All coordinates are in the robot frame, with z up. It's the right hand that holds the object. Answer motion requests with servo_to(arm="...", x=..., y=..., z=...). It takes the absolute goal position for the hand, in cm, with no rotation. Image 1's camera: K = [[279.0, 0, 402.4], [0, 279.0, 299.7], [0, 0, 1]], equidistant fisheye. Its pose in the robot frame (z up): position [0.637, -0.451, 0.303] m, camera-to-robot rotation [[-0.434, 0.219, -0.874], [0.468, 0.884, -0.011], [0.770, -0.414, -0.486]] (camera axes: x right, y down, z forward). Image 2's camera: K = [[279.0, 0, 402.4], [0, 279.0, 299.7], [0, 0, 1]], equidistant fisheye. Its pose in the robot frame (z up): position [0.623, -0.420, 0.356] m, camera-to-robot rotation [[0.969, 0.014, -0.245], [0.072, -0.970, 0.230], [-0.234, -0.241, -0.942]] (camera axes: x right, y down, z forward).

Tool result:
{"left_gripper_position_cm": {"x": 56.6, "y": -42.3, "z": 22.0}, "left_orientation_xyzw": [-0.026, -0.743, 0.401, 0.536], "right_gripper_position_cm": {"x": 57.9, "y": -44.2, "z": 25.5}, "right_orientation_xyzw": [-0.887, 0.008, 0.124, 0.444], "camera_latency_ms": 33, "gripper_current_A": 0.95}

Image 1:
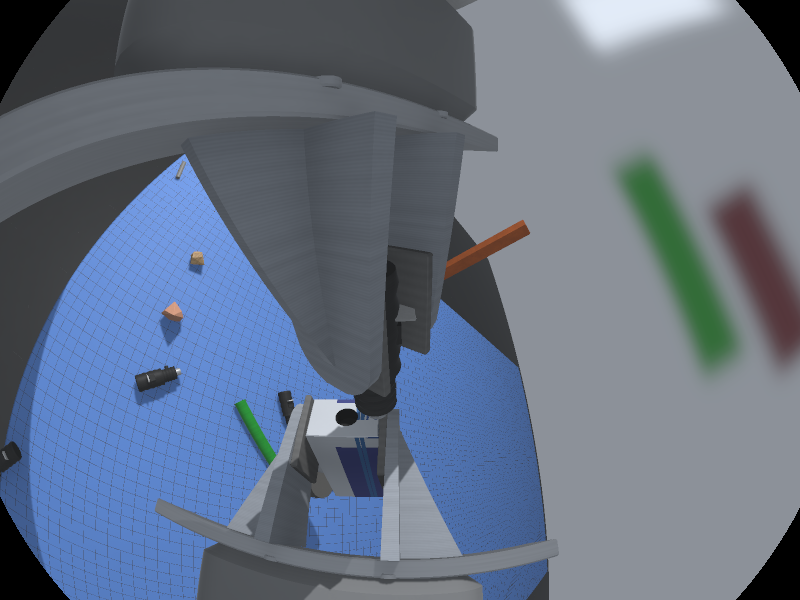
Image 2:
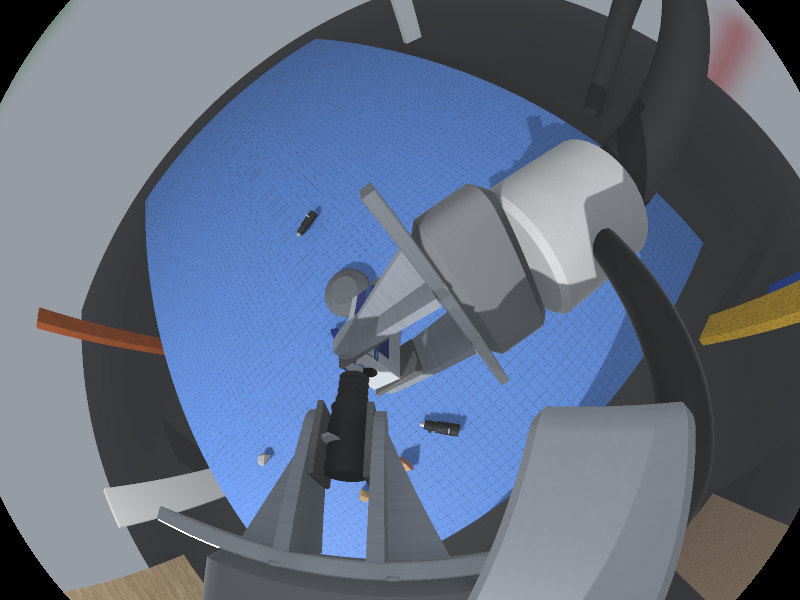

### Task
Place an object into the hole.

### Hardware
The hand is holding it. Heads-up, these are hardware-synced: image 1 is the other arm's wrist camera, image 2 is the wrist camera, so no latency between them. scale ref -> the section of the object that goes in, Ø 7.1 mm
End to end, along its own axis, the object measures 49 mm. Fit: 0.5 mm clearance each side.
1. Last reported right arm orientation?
[-0.887, 0.008, 0.124, 0.444]
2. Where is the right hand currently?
{"x": 57.9, "y": -44.2, "z": 25.5}
